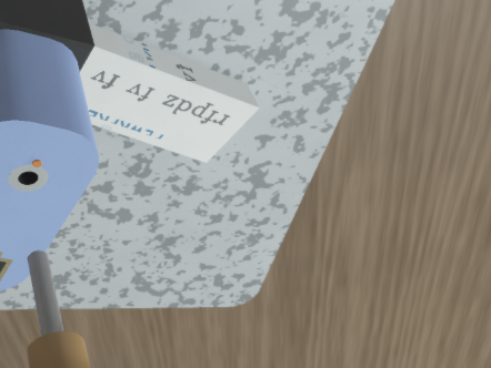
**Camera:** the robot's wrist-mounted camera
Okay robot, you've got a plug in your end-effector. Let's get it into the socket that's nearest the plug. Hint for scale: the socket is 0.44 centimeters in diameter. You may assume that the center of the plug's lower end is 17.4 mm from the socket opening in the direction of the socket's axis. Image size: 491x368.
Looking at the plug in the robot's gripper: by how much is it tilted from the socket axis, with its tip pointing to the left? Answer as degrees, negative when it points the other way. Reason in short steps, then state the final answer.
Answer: Tip at (36, 254)
20 mm back along its center line: (58, 359)
If it were straight, that would be at (49, 360)
The difference has a component of 8.6 px to the right
At about 5.95 px/mm, that's 8.6 / 5.95 = 1.4 mm
Its rear end leans asin(1.4 / 20) = 4° that way, so its tip points to the left
So: 4
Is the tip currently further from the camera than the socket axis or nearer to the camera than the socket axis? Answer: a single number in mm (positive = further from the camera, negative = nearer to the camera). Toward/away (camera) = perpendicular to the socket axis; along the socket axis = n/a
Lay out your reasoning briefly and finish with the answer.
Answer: Tip at (36, 254), socket at (28, 178)
Gap along the axis ≈ 17.4 mm
Pushed straight in, it lands at (28, 181)
Its miss has a component of 3.3 px further from the camera
Scale that way ≈ 3.1 px/mm
Offset = 3.3 / 3.1 = 1.1 mm
So: 1.1
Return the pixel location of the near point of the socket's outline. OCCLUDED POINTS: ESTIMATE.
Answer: (27, 171)
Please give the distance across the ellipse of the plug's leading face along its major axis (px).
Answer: 14
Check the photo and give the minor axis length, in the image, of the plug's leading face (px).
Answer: 9
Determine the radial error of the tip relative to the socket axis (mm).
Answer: 1.1
